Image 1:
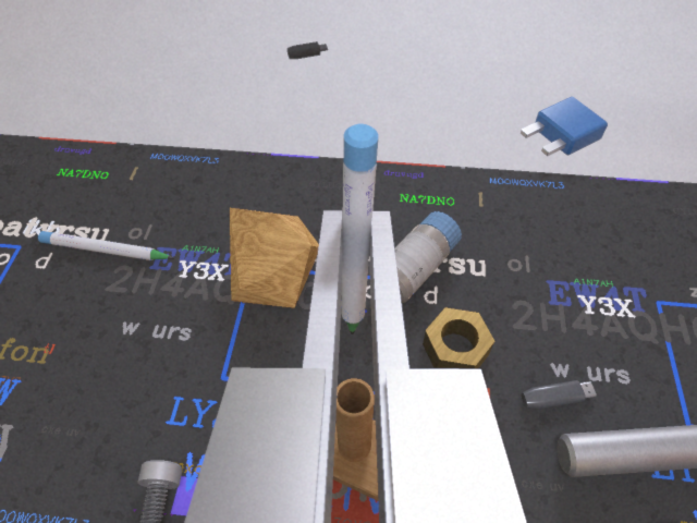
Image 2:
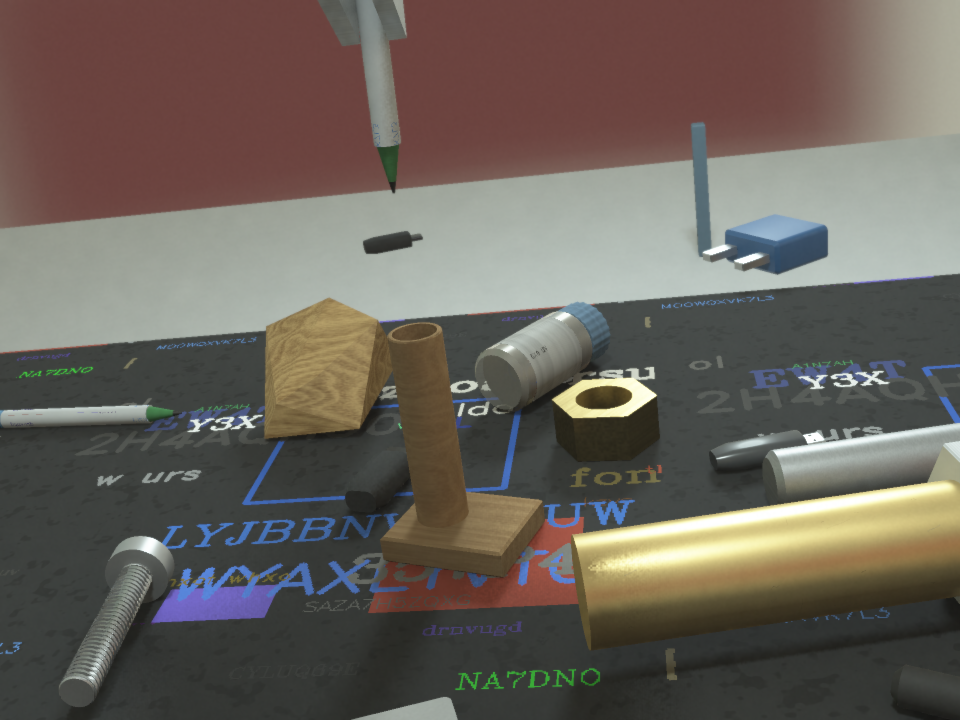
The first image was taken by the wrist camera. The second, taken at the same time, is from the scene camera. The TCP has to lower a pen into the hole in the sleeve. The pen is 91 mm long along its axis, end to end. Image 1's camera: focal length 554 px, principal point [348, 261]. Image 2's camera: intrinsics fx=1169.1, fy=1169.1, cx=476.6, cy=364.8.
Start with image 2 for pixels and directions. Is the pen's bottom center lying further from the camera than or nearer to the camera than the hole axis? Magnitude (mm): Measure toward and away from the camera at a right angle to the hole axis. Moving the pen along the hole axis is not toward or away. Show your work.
Image 2: bottom at [393, 193], hole at [414, 331]
Image 1: bottom at [352, 333], hole at [353, 397]
Let g be the gap along the axis, d the offset away from image 2's camera, and s the offset to the right in image 2
s ≈ 0.4 mm
In image 2 it looks 40.1 mm out along the axis: 0.94 g + 0.34 d = 40.1
In image 1 it looks 21.6 mm out along the axis: 0.37 g + 0.92 d + 0.08 s = 21.6
Solving: g = 40.0 mm, d = 7.4 mm
=> 7.4 mm further
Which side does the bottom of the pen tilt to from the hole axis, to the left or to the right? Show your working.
Bottom at [393, 193]
30 mm back along its center line: [380, 87]
If it were straight, that would be at [377, 87]
The difference has a component of 3.2 px to the right
At about 3.62 px/mm, that's 3.2 / 3.62 = 0.9 mm
Its top leans asin(0.9 / 30) = 2° that way, so its bottom points to the left
=> Left
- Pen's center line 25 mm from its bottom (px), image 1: [353, 295]
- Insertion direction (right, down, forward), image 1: [0.01, 0.58, 0.81]
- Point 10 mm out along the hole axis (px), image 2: [409, 299]
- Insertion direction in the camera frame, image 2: [0.13, 0.92, 0.37]
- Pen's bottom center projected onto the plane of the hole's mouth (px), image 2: [414, 323]
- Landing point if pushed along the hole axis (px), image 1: [352, 380]
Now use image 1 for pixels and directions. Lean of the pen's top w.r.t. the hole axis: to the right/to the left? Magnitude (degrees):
2° right
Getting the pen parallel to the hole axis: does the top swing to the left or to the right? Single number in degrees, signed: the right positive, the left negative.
-2
